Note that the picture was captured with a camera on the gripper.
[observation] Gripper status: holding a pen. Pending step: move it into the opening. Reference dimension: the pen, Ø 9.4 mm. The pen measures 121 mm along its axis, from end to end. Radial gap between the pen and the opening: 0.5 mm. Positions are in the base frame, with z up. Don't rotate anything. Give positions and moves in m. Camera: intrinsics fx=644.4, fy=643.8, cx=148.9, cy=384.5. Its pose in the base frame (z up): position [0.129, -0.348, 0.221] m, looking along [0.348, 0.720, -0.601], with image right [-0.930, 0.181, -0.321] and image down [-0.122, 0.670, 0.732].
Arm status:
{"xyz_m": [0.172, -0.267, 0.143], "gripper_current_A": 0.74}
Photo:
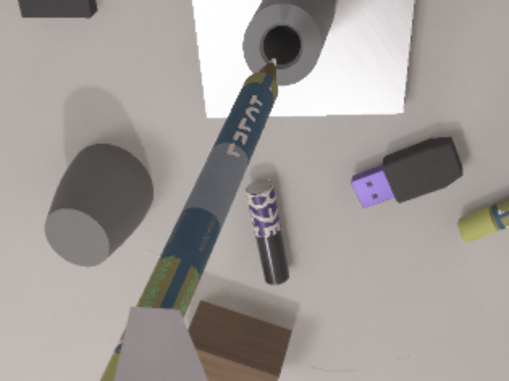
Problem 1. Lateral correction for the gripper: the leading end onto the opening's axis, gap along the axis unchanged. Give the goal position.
[0.172, -0.267, 0.143]

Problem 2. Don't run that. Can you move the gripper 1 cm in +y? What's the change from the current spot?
[0.000, 0.010, 0.000]
